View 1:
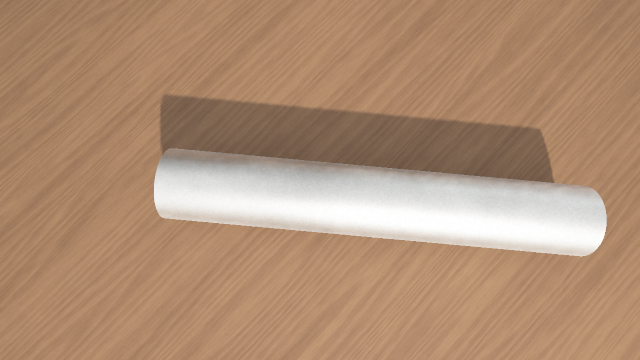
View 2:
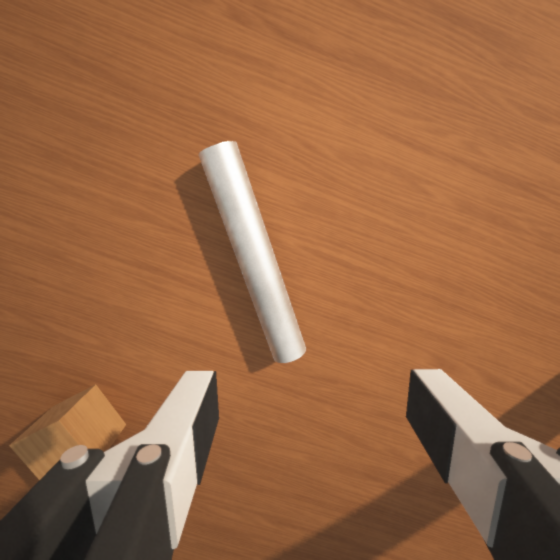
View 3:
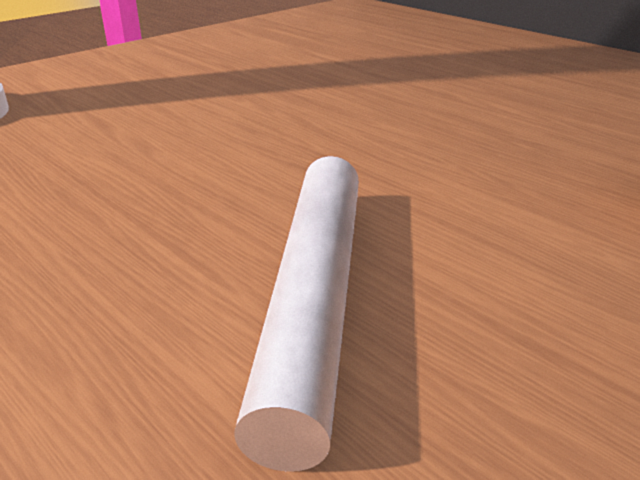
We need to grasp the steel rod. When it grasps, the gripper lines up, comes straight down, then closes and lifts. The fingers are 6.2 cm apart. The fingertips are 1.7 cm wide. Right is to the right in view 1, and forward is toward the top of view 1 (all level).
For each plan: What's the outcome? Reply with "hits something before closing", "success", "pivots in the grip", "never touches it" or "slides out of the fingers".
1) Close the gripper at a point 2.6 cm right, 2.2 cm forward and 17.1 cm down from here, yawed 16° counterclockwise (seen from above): success
